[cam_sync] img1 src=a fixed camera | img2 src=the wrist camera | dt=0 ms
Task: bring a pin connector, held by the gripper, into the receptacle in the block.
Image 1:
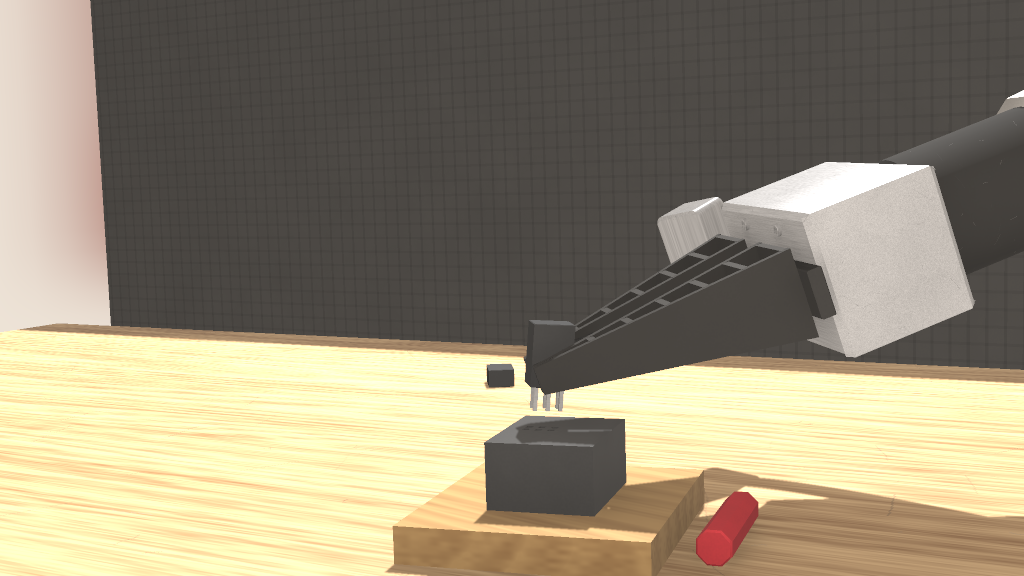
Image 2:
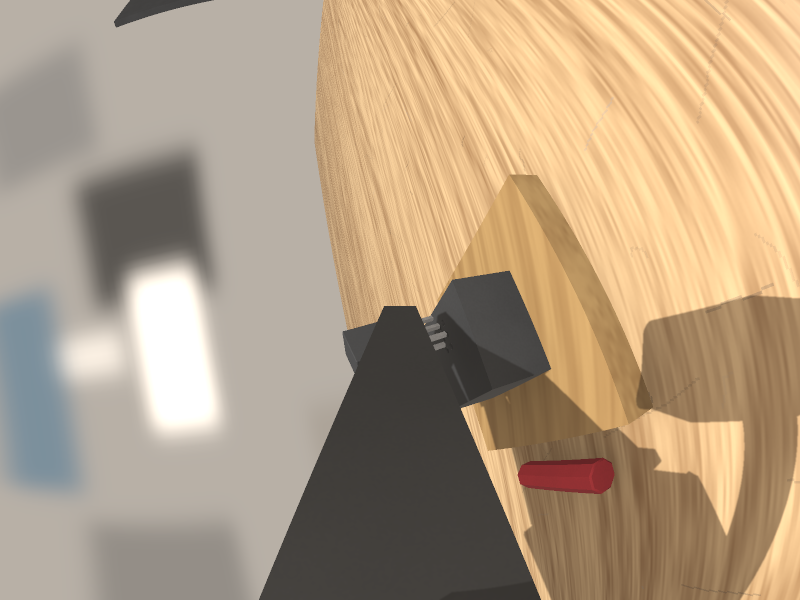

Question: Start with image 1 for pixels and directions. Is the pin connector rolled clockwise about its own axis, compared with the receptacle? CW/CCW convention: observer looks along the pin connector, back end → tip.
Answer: No

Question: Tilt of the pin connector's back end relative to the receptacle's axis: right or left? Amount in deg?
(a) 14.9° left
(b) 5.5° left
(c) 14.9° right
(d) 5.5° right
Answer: d

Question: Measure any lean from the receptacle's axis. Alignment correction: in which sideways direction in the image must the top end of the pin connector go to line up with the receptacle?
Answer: Left

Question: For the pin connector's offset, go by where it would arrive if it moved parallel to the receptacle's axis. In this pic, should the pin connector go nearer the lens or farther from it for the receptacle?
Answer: Nearer

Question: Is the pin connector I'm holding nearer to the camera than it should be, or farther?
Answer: It's farther than it should be.
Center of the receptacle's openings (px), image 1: (540,428)
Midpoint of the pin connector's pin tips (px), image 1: (546,409)
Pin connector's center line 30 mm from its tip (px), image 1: (551,333)
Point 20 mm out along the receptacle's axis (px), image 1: (538,377)
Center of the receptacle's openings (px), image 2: (445,336)
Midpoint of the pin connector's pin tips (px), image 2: (438,331)
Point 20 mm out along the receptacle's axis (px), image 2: (398,347)
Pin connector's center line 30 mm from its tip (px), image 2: (362,354)
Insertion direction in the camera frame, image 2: [0.95, -0.17, 0.27]
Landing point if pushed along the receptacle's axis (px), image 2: (451,328)
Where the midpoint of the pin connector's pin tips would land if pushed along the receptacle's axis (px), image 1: (546,423)
